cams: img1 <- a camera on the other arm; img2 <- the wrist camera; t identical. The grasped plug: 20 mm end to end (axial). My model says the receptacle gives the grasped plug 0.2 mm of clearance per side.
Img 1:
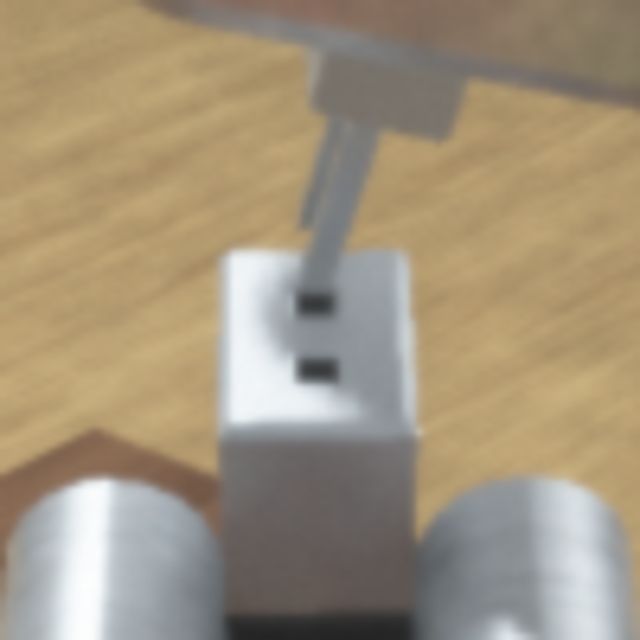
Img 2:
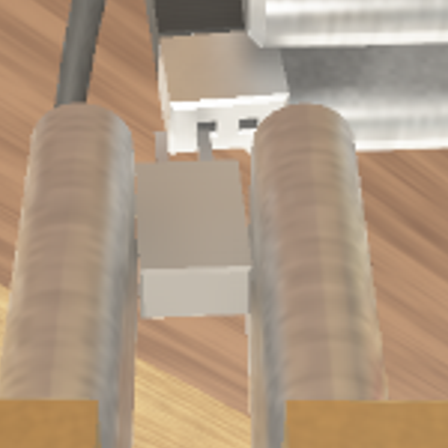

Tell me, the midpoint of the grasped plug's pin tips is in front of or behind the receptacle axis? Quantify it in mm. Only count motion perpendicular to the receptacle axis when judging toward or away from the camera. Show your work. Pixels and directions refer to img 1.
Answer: Img 1: tip at x=313, y=251, receptacle at x=315, y=333
Img 2: tip at x=182, y=135, receptacle at x=228, y=127
Let g be the gap along the axis, d the offset away from img 1's camera, and s the offset to the right in img 1
s ≈ -0.1 mm
In img 1 it looks 2.7 mm out along the axis: 0.8 g + 0.59 d = 2.7
In img 2 it looks -3.9 mm across the axis (right is positive): -0.98 d + 0.18 s = -3.9
Solving: g = 0.5 mm, d = 4.0 mm
Final answer: behind, 4.0 mm
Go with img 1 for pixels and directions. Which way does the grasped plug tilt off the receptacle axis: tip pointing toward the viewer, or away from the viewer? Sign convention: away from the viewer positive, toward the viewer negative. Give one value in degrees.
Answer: -5
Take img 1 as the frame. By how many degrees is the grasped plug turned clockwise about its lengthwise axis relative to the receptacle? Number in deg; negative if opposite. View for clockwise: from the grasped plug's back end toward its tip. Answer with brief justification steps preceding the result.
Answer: Across its tip, its midline runs from x=297, y=247 to x=328, y=254
Matched to the receptacle, that would run from x=297, y=247 to x=328, y=254
So it's rolled about 0°
Final answer: 0
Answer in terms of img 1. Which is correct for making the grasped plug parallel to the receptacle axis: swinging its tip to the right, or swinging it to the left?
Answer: right
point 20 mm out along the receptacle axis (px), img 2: x=267, y=331
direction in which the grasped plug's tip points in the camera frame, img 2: [-0.05, -0.64, 0.76]
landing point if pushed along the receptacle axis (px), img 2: x=181, y=131
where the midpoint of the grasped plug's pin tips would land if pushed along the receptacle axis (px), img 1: x=313, y=262
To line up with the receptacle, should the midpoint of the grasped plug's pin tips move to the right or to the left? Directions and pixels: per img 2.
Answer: right
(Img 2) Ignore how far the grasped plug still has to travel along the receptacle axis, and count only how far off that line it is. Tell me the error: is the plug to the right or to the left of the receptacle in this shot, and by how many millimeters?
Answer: To the left, 3.9 millimeters
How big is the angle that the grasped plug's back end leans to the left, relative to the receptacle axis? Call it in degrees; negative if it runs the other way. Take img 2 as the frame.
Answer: +2
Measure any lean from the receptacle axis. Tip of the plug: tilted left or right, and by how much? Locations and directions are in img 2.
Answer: Right by 2°
